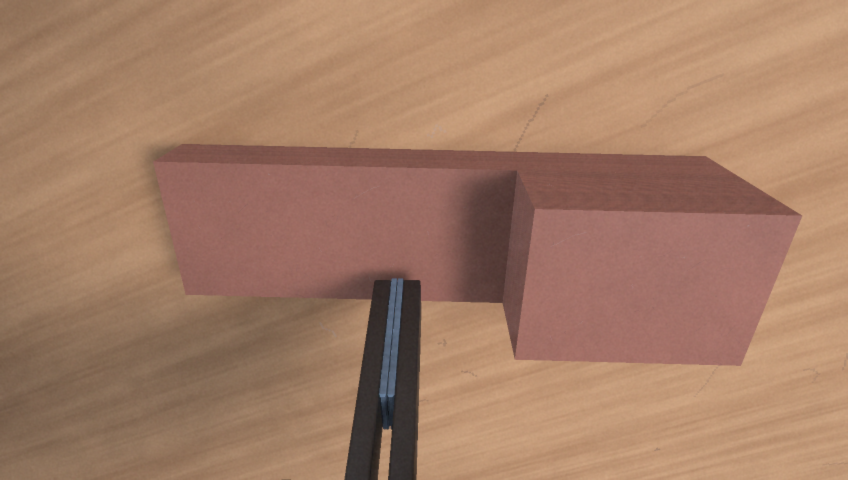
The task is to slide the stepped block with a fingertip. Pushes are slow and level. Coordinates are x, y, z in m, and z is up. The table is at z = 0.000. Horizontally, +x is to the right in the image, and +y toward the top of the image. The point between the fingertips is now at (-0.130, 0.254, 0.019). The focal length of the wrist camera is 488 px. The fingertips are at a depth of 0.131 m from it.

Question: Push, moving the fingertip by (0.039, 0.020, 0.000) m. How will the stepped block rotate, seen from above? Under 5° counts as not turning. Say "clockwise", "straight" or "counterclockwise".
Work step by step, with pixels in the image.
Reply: The push goes from (398, 294) to (551, 228).
In the image, it goes mostly right.
The center of mass is at (502, 240). Projected to the push's height, it's at (504, 248).
The push's line passes through the center of mass.
Pushing right, through the center of mass, slides it with almost no turn.
Answer: straight

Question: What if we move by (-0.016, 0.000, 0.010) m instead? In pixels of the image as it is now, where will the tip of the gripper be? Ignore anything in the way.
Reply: (333, 316)

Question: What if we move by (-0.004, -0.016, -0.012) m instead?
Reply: (390, 315)
